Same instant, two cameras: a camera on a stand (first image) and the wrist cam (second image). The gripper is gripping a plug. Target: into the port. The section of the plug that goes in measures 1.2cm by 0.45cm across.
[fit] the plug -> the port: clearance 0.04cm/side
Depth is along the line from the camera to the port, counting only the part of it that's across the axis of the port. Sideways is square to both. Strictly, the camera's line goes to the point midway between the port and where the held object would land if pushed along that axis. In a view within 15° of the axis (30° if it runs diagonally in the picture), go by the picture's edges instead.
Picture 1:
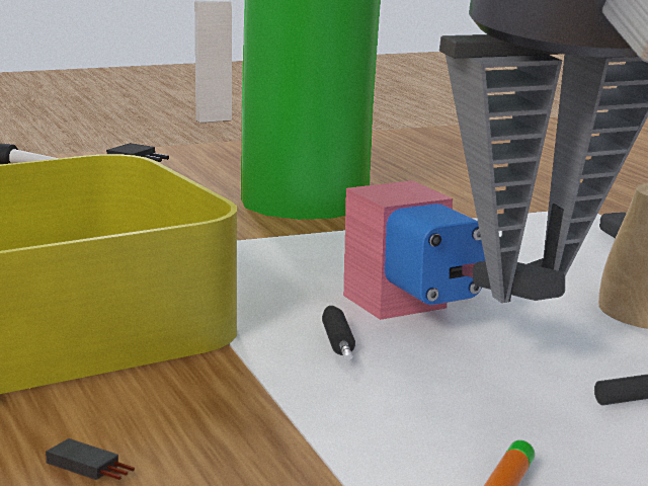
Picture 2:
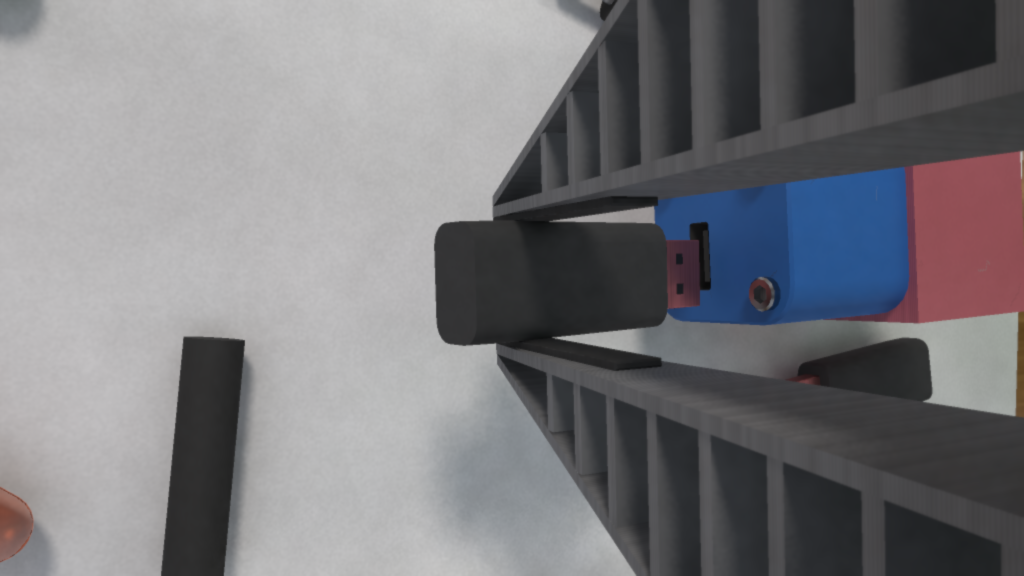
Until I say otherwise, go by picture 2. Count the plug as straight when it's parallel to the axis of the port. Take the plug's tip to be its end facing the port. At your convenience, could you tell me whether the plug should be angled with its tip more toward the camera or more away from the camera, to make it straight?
Toward
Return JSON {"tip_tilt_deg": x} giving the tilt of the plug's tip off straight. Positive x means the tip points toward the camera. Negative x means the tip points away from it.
{"tip_tilt_deg": -9.6}
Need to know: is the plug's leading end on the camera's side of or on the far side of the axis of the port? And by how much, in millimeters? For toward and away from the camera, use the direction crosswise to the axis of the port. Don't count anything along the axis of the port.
camera's side, 2 mm
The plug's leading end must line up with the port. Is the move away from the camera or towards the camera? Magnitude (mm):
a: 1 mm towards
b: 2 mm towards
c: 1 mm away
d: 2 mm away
d
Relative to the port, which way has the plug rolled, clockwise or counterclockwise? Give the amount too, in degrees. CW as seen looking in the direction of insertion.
clockwise, 1.2°
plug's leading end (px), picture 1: [473, 268]
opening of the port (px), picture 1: [461, 271]
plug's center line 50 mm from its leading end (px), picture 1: [545, 285]
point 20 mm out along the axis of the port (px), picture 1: [488, 285]
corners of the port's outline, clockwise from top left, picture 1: [449, 267], [474, 263], [473, 275], [448, 279]
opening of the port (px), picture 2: [700, 256]
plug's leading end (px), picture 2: [690, 273]
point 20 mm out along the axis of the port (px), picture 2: [613, 259]
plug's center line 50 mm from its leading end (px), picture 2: [464, 283]
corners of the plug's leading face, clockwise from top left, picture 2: [680, 240], [699, 239], [701, 306], [681, 305]
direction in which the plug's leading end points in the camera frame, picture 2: [0.78, -0.04, 0.62]
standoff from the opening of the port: 5 mm
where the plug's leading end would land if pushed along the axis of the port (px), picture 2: [709, 272]
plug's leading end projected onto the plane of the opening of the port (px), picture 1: [467, 265]
